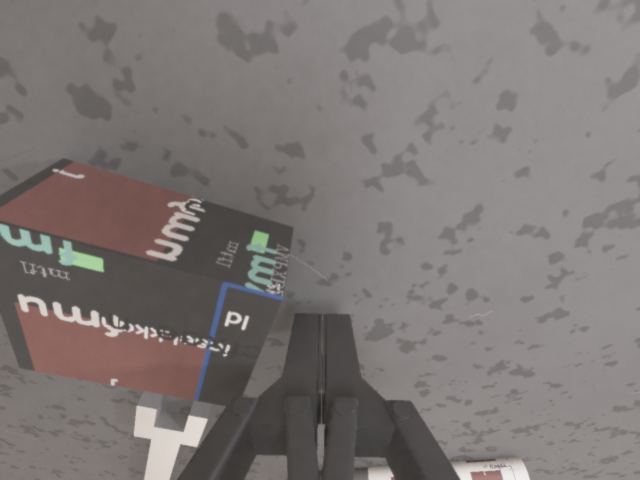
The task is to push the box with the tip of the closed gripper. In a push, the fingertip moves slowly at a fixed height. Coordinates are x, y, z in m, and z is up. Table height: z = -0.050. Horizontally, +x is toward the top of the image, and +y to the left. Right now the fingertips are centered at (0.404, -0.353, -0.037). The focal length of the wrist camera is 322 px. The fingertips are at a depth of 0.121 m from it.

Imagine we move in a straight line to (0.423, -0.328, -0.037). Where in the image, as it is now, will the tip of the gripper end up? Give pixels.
(249, 294)

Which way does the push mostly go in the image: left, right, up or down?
left

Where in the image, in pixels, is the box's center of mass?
(159, 296)

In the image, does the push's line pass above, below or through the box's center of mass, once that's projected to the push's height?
Above it

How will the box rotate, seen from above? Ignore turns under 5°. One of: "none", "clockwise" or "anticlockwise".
anticlockwise
